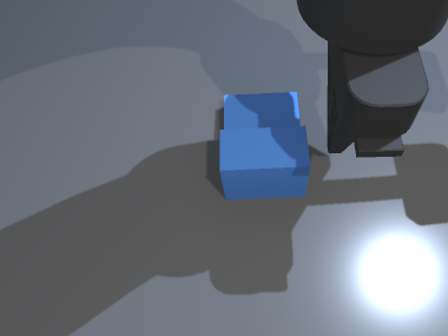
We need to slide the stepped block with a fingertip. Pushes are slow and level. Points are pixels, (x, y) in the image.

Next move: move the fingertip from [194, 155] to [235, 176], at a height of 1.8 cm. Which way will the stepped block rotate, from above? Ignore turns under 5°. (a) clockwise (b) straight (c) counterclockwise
c

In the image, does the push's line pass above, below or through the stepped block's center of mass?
Below it

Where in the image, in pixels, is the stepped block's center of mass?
[263, 148]

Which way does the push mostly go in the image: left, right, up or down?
right
